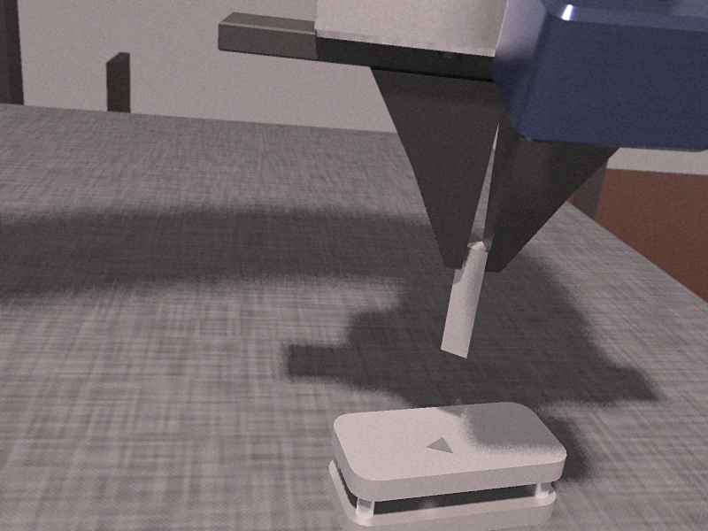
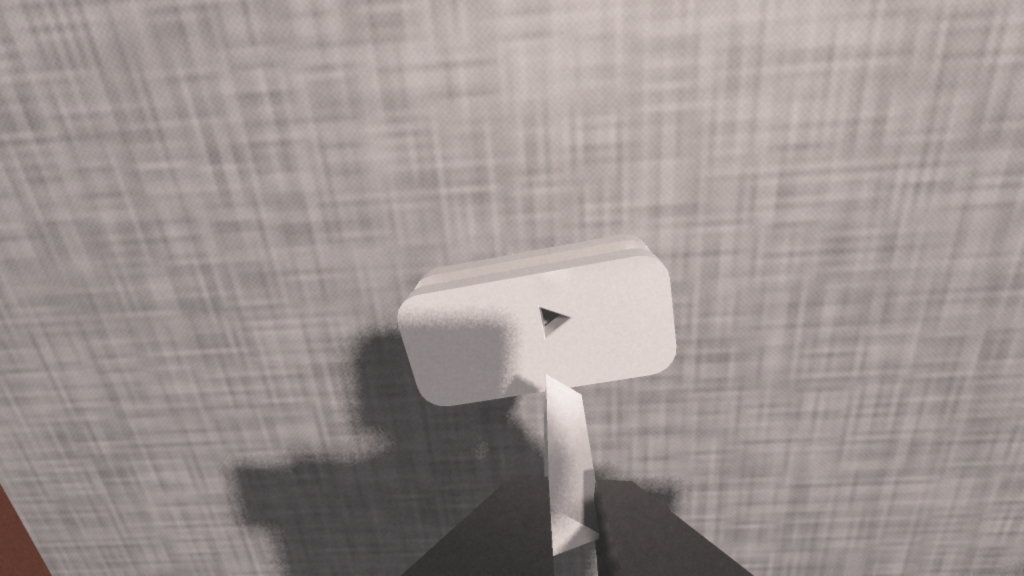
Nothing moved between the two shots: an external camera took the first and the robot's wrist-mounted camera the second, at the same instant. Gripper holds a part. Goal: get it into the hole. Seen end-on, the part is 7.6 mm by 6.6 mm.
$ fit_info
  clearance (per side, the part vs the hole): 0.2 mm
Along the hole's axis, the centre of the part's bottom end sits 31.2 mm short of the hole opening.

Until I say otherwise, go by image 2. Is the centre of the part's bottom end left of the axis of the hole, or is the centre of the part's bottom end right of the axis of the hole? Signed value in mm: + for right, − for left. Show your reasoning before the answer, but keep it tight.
Tip at (557,393), hole at (551,321)
Gap along the axis ≈ 31.2 mm
Pushed straight in, it lands at (552,323)
Its miss has a component of 0.1 px right
Scale that way ≈ 4.08 px/mm
Offset = 0.1 / 4.08 = 0.0 mm
Final answer: 0.0
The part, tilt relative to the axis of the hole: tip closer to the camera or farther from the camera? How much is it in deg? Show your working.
If it were straight, the part would be seen about 32° from end-on
It's seen about 30° from end-on
Its rear end leans 32 - 30 = 2° closer to the camera, so its tip points farther from the camera
Final answer: 2° farther
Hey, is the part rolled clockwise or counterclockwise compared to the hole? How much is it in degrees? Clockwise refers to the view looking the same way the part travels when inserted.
13° clockwise
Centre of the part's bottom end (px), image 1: (456,350)
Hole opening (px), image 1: (440,445)
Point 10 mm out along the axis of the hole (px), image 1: (445,416)
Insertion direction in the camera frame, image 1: [-0.10, 0.92, 0.37]
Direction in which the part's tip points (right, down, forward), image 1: [-0.11, 0.91, 0.40]
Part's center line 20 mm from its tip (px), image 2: (562,467)
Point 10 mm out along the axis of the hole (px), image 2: (553,339)
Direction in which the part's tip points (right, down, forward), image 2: [0.03, -0.30, 0.95]
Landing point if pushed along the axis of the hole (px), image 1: (440,443)
